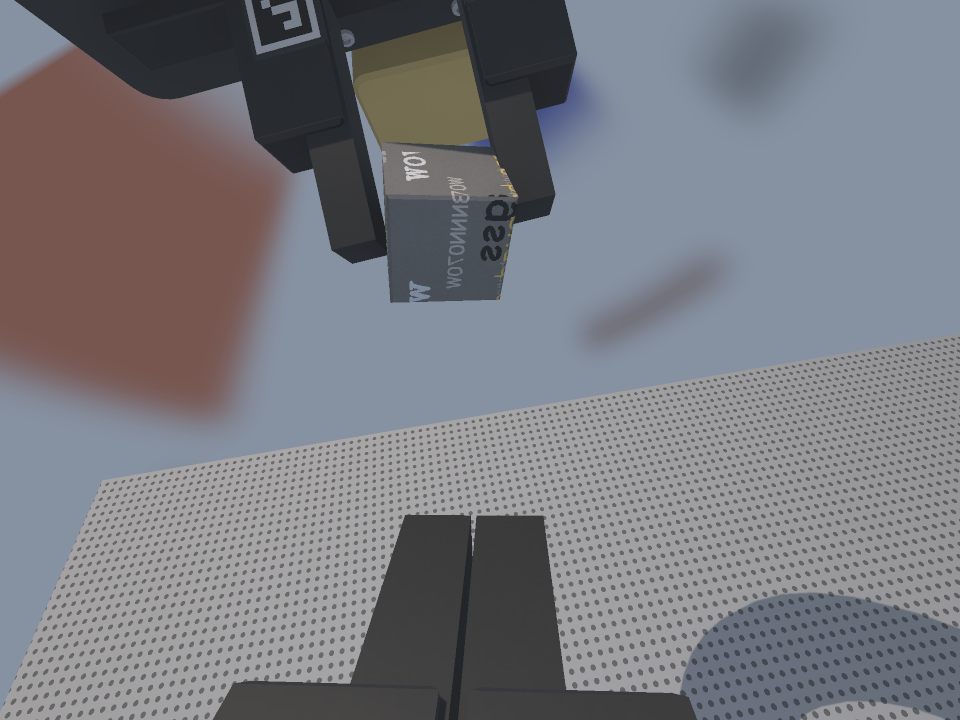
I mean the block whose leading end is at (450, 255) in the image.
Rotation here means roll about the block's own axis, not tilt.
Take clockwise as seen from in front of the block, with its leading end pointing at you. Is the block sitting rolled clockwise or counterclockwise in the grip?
clockwise
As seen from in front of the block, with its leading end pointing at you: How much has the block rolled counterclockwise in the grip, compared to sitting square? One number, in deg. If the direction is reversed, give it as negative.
-18
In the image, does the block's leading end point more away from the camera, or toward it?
toward
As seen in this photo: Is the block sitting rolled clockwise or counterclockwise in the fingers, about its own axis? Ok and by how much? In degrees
clockwise, 18°
